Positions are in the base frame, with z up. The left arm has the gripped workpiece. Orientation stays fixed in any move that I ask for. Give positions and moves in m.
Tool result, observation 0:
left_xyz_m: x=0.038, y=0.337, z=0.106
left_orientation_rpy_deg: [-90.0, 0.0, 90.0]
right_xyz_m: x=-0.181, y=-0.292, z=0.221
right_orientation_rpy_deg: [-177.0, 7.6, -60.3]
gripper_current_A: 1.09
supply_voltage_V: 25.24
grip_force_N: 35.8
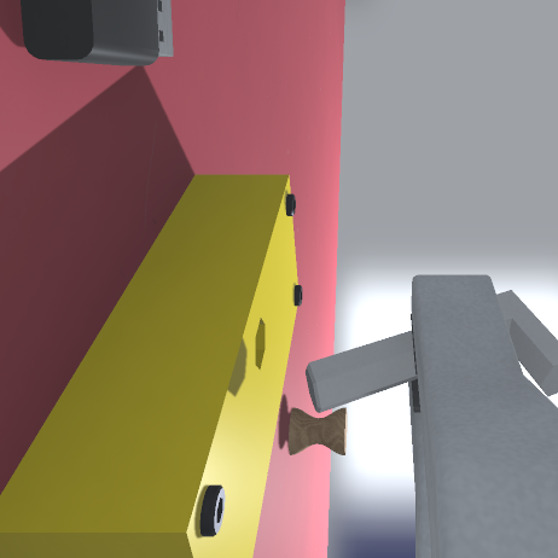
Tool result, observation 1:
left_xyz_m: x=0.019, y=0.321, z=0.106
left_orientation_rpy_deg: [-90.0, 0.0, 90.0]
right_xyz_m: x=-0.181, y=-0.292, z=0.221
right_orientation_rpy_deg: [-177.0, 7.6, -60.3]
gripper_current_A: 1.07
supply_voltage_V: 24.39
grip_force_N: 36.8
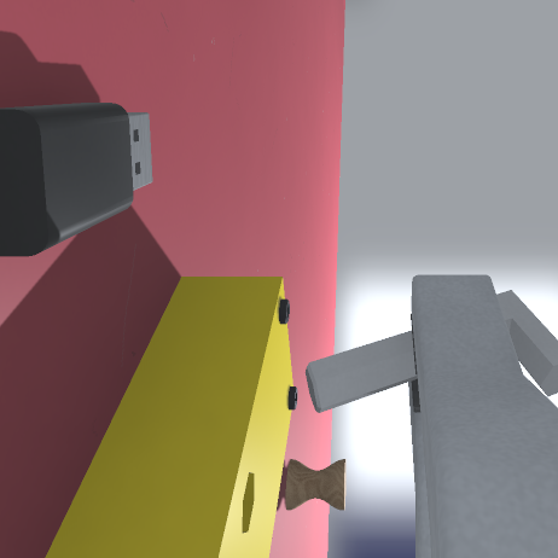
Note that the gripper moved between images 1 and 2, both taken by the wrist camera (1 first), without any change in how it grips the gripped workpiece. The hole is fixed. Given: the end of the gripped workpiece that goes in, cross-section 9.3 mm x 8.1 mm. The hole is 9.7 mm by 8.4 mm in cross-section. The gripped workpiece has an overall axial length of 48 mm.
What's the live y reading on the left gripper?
0.321 m
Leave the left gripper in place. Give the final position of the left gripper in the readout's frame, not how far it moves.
x=0.019, y=0.321, z=0.106
